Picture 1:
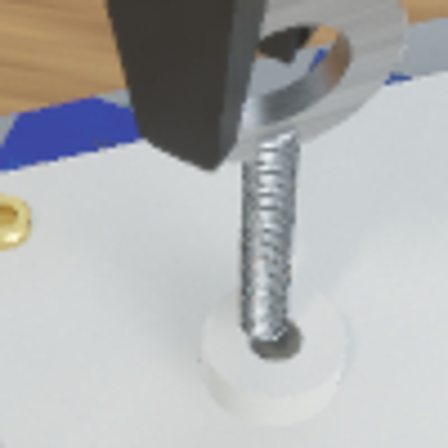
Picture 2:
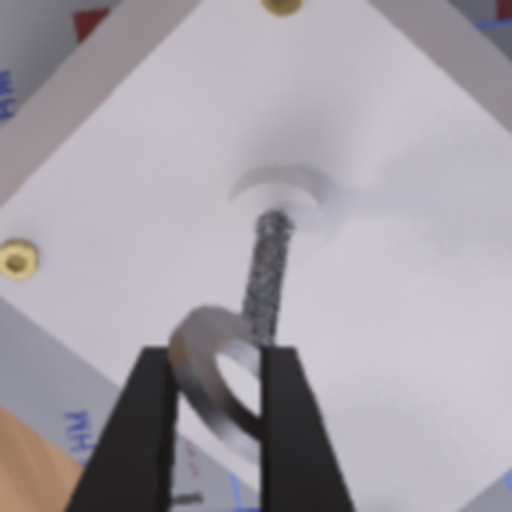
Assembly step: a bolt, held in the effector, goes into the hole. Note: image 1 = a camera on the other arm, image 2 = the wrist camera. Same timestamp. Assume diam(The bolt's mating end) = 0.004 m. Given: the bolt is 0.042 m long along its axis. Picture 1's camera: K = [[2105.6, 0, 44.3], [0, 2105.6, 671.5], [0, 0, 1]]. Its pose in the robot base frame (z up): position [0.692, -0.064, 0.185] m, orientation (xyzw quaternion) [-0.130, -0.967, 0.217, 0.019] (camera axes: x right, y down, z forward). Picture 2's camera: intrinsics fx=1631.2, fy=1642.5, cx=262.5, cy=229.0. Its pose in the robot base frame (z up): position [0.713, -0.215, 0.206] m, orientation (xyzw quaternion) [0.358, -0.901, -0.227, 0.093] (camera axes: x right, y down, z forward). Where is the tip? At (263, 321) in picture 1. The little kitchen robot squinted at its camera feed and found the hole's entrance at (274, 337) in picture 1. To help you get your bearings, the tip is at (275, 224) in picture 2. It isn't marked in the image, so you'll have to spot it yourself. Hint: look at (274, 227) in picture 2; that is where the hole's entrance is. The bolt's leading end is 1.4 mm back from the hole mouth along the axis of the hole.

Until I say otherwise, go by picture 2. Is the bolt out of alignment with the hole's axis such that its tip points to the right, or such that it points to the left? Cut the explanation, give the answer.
right
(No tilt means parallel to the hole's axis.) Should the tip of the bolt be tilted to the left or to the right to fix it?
The tip should be tilted to the left.
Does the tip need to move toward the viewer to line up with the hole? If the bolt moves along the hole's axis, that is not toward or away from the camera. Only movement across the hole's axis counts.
no
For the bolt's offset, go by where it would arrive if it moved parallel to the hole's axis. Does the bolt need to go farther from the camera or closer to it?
Farther from the camera, by 1 mm.
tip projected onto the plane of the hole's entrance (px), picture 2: (275, 218)
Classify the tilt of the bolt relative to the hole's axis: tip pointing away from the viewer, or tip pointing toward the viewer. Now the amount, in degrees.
away, 1°
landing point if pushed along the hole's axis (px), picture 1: (262, 331)
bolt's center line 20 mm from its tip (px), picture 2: (259, 316)
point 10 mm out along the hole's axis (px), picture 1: (285, 262)
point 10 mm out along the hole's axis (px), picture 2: (275, 272)
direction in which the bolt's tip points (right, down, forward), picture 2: [0.09, -0.47, 0.88]
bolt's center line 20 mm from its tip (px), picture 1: (269, 176)
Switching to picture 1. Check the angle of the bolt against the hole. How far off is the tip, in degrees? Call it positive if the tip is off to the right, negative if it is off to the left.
+2°
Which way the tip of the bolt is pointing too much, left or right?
It points too much to the right.
